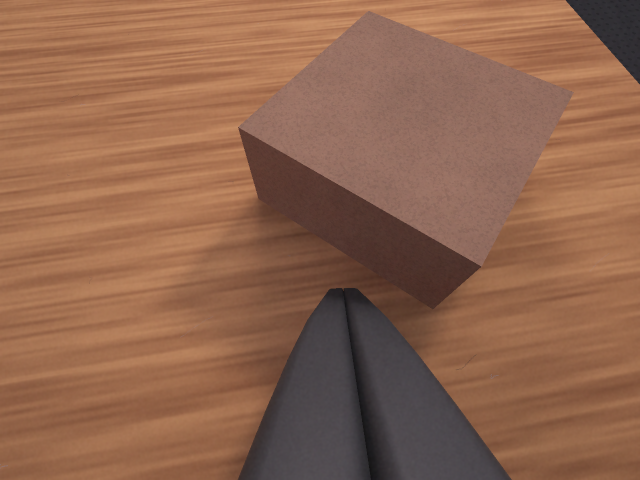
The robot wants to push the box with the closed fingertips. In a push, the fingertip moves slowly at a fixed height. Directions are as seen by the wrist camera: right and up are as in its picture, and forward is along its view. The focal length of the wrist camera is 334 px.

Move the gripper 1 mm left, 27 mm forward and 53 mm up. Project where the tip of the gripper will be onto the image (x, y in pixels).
[335, 164]

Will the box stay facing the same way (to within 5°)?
No.

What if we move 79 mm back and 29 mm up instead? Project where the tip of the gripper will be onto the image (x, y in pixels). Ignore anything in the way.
[388, 164]

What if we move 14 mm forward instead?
[340, 290]

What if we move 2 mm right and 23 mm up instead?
[349, 230]
